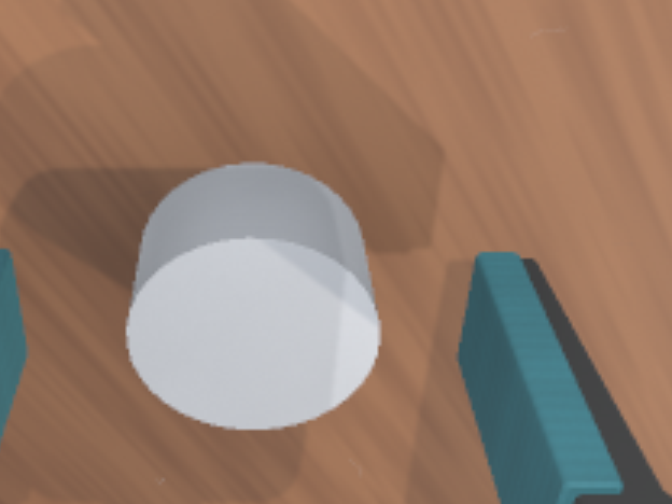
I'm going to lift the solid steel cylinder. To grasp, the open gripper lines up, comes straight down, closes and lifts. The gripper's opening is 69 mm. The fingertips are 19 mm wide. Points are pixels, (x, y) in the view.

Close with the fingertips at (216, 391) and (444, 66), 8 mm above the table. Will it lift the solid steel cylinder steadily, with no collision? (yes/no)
yes
